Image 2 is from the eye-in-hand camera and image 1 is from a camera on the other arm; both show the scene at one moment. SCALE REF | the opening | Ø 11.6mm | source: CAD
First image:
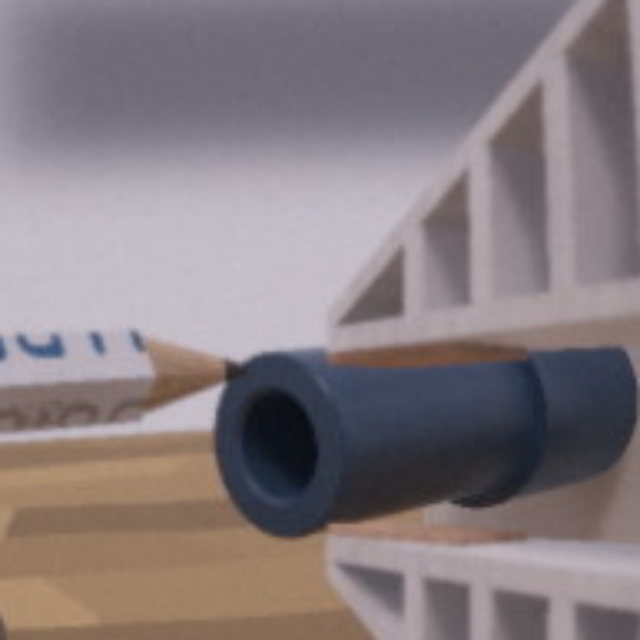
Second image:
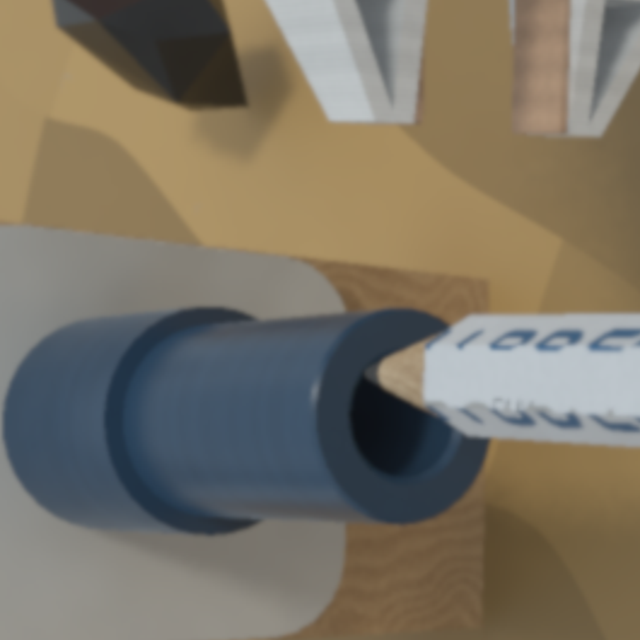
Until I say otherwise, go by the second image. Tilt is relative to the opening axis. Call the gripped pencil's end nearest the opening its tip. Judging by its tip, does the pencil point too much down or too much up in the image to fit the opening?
up
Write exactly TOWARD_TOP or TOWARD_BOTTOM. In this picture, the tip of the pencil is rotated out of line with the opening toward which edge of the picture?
TOWARD_TOP
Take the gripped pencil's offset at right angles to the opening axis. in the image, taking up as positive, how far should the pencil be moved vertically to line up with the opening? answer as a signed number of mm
-4 mm
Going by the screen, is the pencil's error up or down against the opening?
The error is up on the screen.
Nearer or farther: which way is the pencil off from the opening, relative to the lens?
Nearer
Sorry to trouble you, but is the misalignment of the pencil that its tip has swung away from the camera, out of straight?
Yes
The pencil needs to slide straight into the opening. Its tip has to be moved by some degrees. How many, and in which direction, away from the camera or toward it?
2 degrees, toward the camera.
